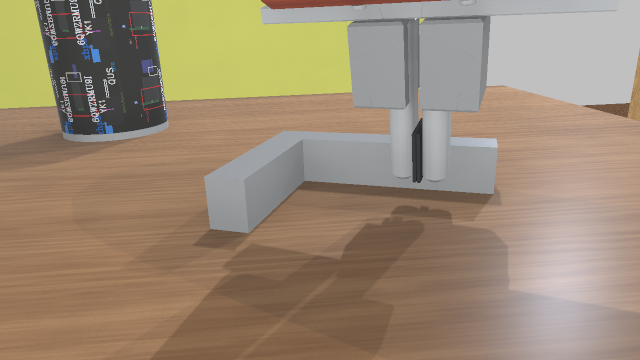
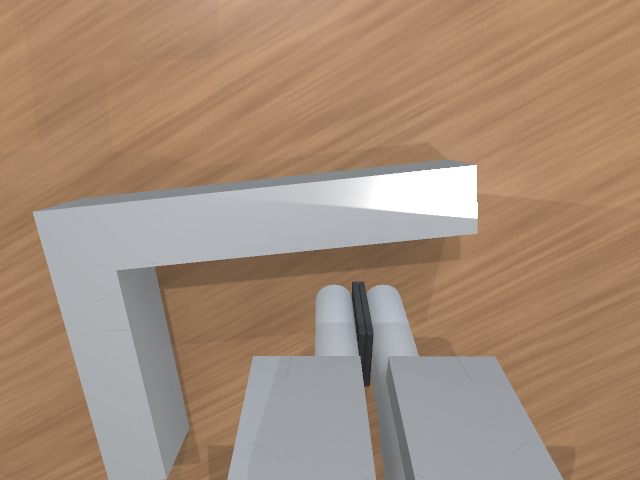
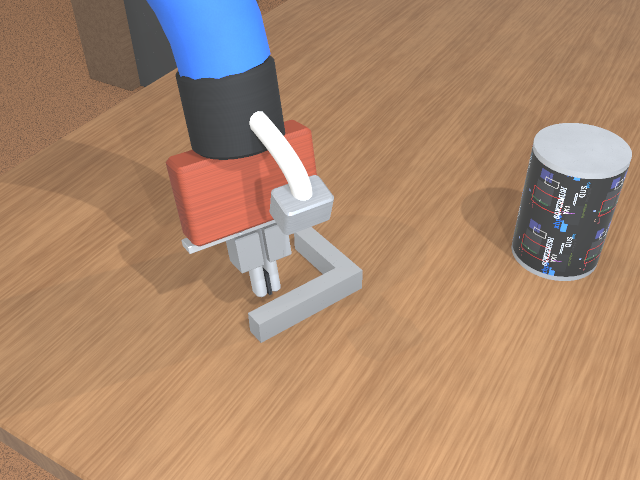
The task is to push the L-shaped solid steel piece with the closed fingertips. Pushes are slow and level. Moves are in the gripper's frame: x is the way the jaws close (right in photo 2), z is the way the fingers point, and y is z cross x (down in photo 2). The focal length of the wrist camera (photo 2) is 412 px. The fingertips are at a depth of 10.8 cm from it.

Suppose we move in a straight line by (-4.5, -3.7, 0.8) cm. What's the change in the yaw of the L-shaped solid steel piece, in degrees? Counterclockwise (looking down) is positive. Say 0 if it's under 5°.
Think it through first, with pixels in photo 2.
The push goes from (356, 305) to (170, 158).
In photo 2, it goes mostly left.
The center of mass is at (210, 273). Projected to the push's height, it's at (207, 277).
The push's line passes above the center of mass.
Pushing left, above the center of mass, turns it counterclockwise.
Answer: 38
